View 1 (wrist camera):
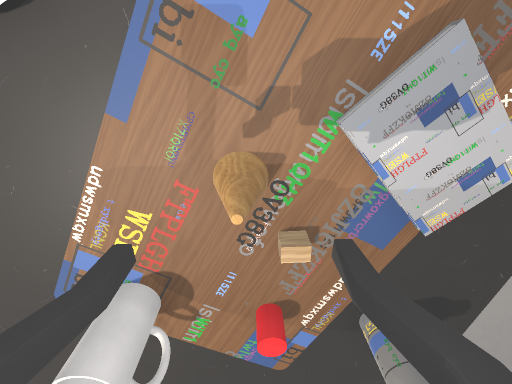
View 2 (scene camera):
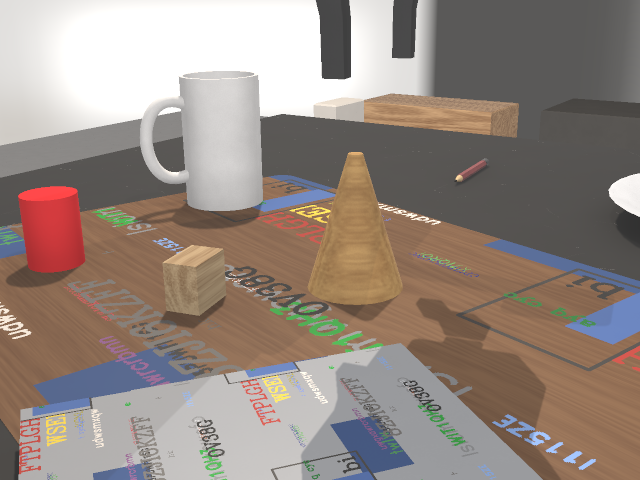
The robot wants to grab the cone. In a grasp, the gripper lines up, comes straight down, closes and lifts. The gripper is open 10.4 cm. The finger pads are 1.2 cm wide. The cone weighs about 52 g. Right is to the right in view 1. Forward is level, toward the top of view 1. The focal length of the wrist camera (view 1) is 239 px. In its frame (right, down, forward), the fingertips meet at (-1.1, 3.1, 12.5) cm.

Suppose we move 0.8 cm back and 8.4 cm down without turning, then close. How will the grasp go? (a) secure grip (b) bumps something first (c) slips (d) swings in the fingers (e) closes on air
a

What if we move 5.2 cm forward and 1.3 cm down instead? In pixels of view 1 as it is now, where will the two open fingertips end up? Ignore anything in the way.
(122, 148) and (338, 145)

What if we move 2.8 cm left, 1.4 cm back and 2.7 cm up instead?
(50, 318) and (286, 312)

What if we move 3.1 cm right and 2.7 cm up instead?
(181, 294) and (425, 287)

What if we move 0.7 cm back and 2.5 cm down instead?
(154, 237) and (318, 233)
